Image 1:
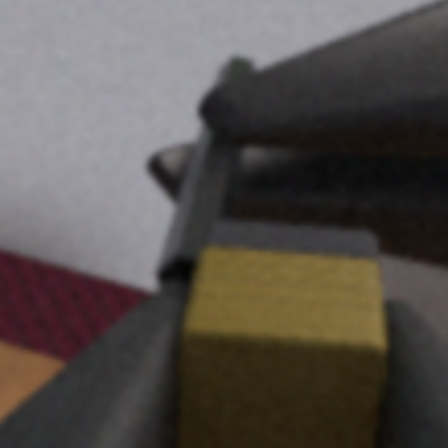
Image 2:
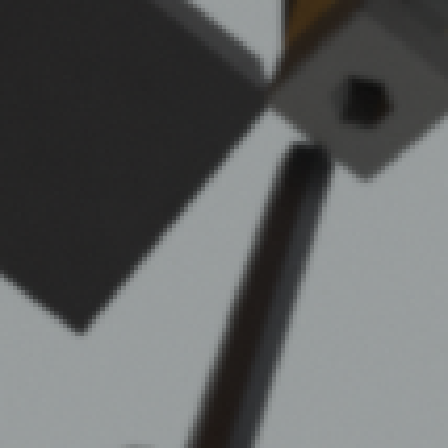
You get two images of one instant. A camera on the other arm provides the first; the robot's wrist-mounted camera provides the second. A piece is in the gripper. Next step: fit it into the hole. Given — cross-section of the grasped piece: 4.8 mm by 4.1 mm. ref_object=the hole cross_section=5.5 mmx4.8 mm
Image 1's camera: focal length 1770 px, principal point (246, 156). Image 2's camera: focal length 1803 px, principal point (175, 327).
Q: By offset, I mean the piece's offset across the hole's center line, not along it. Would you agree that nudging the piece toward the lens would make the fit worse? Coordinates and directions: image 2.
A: No
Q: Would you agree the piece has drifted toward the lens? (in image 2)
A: No
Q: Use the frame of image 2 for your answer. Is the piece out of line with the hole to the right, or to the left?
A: left
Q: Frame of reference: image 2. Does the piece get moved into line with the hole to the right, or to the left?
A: right
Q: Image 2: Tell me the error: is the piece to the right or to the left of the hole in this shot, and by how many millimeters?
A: To the left, 3 millimeters
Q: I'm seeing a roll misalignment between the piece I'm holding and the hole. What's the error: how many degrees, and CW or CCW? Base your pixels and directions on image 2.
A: 11° CCW
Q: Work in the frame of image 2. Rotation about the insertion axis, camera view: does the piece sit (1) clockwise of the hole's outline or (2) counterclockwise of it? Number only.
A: 2
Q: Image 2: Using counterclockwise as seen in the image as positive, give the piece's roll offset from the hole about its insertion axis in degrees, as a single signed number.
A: 11
